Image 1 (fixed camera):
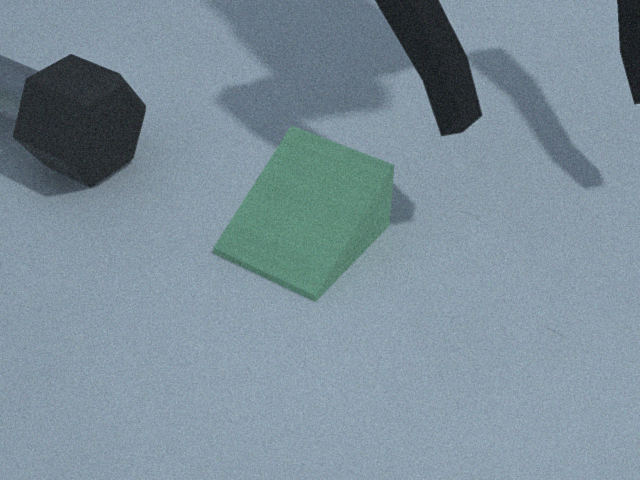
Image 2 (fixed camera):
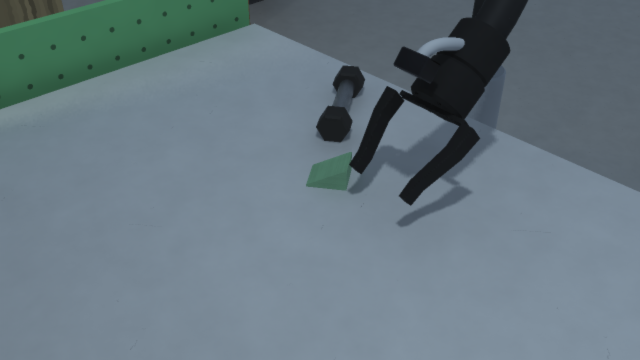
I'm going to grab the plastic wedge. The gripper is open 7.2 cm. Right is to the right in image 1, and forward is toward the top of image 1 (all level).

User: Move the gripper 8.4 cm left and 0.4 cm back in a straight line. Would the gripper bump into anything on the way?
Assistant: No
